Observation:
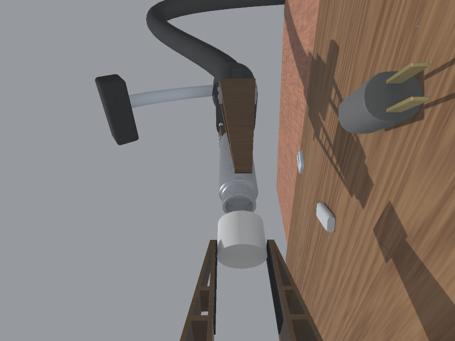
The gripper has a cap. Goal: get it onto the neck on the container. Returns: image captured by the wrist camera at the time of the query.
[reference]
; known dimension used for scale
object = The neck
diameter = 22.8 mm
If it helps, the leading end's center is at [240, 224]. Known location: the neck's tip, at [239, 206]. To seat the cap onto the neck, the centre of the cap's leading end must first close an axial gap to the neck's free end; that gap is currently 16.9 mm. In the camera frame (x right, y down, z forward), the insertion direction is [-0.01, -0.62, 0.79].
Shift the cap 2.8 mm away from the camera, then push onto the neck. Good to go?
Not yet. Swing the cap's back end 5° towards the camera, pivoting on its leading end. Then make that move, and slide it straight on.
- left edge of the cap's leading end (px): [218, 225]
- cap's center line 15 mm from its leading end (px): [241, 246]
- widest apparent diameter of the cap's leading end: 45 px
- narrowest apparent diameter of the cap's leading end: 26 px
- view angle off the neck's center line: 46°
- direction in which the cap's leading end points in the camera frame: [0.00, -0.69, 0.72]
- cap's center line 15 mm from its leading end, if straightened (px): [241, 245]
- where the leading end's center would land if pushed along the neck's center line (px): [239, 203]
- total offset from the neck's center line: 2.8 mm
